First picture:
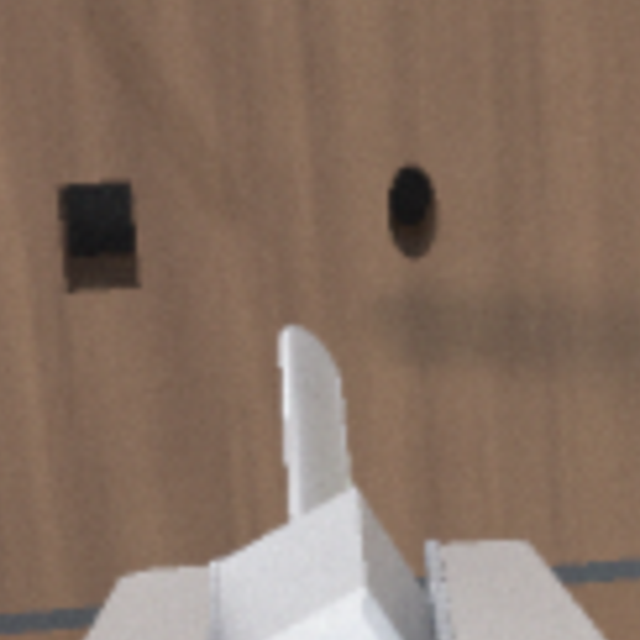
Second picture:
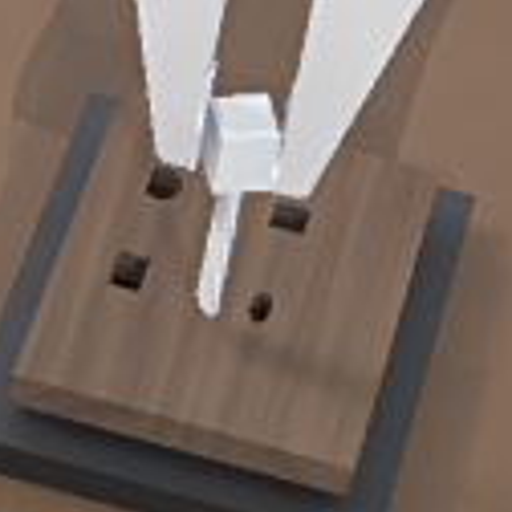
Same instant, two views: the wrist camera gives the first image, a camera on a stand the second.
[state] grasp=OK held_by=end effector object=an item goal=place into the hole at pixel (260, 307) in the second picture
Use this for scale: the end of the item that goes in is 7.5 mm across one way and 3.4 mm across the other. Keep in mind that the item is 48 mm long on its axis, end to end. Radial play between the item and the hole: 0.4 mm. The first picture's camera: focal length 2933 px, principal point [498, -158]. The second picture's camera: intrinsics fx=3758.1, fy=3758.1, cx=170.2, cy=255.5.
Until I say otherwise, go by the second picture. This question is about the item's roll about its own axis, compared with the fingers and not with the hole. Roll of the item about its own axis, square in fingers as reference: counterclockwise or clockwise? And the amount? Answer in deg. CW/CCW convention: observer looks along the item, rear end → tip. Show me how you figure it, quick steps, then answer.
Across its tip, its midline runs from [198, 300] to [216, 299]
Square in the fingers, that would run from [198, 297] to [216, 302]
So it's rolled about 27° counterclockwise
Answer: counterclockwise, 27 deg
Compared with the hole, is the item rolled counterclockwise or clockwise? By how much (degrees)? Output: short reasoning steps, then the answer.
Across its tip, its midline runs from [198, 300] to [216, 299]
Matched to the hole, that would run from [198, 297] to [216, 302]
So it's rolled about 27° counterclockwise
Answer: counterclockwise, 27 deg
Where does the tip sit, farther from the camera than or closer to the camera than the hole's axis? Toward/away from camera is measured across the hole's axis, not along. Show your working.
The second picture: tip at [207, 300], hole at [260, 307]
The first picture: tip at [310, 364], hole at [412, 212]
Let g be the gap along the axis, d the offset away from the second picture's camera, and s the offset to the right in the second picture
s ≈ -9.8 mm
In the second picture it looks -0.8 mm out along the axis: 0.7 g + 0.72 d + 0.01 s = -0.8
In the first picture it looks 10.4 mm out along the axis: 0.37 g - 0.93 d + 0.02 s = 10.4
Solving: g = 7.6 mm, d = -8.4 mm
Answer: closer
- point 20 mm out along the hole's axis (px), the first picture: [429, 310]
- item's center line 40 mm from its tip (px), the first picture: [330, 627]
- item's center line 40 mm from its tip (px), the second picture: [239, 147]
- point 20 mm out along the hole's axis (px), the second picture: [277, 232]
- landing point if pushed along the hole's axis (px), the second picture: [202, 328]
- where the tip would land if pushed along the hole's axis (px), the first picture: [308, 325]
